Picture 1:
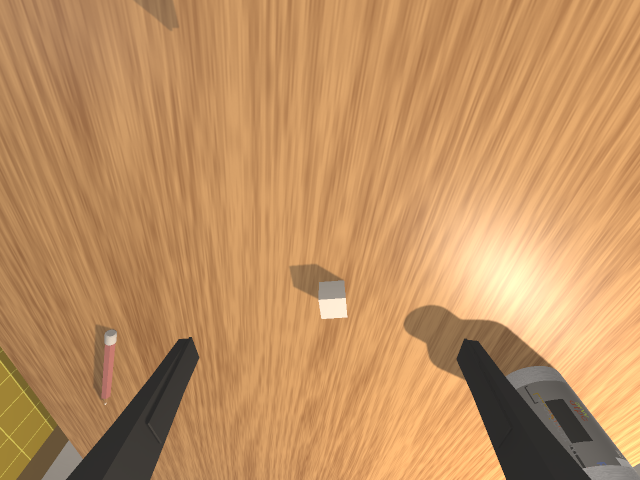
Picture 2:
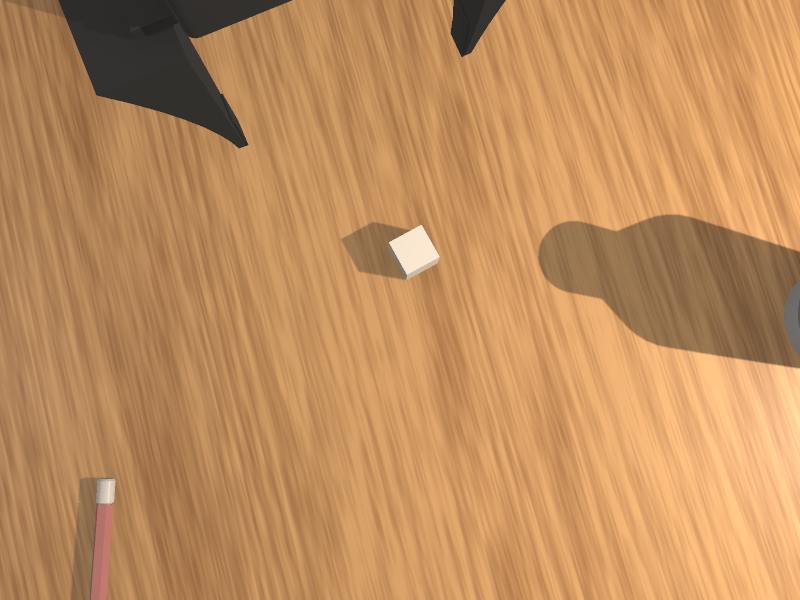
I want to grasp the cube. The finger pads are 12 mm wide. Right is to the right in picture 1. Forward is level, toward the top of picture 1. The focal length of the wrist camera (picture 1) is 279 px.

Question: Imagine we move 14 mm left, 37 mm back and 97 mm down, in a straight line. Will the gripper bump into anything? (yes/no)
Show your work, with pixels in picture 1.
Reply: Path of the gripper's tip: [326, 348] to [307, 270]
Height above the table: 104 mm to 7 mm
Nothing is in the way.
Answer: no

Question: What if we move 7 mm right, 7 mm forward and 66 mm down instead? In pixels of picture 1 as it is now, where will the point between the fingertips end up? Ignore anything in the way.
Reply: [338, 242]

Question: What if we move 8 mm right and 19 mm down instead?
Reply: [344, 311]

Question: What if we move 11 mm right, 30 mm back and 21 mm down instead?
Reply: [347, 351]

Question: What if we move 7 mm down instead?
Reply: [326, 332]
